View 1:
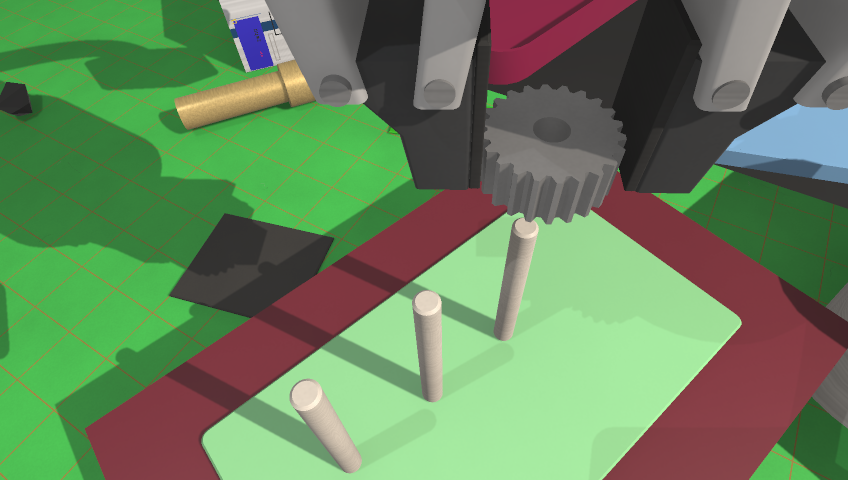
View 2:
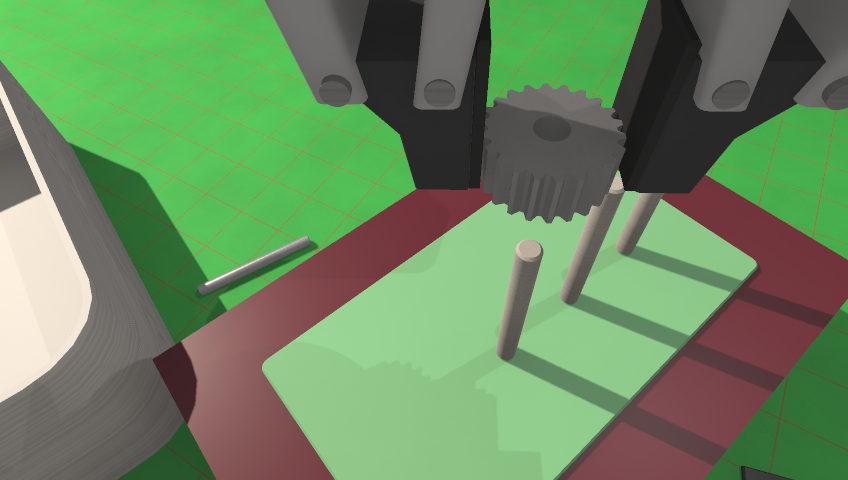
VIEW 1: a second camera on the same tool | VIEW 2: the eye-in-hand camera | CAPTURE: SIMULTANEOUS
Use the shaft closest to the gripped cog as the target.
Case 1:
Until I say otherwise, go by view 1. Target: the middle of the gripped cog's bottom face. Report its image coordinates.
[542, 172]
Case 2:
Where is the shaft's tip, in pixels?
[525, 226]
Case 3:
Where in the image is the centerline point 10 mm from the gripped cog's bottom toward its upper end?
[550, 134]
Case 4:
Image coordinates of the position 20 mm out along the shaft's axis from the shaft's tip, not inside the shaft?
[538, 167]
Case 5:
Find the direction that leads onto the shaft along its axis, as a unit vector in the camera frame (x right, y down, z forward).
[0.04, 0.59, 0.81]
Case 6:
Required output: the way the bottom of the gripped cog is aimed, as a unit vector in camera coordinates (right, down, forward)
[0.04, 0.59, 0.81]
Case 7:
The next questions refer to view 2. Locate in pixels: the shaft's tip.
[530, 248]
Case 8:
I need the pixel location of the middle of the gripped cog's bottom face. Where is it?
[542, 171]
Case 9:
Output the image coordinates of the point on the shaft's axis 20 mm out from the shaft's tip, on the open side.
[543, 191]
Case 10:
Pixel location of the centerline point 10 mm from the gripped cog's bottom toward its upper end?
[551, 133]
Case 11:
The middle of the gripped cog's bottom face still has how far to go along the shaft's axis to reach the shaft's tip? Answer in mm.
22.1 mm
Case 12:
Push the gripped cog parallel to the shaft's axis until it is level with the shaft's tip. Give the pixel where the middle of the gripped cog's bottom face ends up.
[527, 236]
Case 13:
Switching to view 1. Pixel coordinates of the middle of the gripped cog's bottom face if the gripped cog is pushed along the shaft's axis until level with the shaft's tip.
[527, 237]
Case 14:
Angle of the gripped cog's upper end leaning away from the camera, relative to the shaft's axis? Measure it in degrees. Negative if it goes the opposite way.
0
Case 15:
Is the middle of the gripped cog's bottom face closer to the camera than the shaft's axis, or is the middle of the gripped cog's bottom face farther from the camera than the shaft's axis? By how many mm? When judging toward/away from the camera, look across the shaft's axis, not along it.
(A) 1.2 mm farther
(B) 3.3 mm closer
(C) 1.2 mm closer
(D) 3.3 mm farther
B
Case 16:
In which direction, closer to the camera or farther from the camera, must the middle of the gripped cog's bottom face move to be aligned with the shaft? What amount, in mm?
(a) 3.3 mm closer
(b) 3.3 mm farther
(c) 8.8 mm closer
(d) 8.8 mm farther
b
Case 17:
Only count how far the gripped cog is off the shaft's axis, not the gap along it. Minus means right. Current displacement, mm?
-1.0 mm
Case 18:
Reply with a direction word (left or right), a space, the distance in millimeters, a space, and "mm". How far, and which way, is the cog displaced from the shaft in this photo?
right 1.0 mm
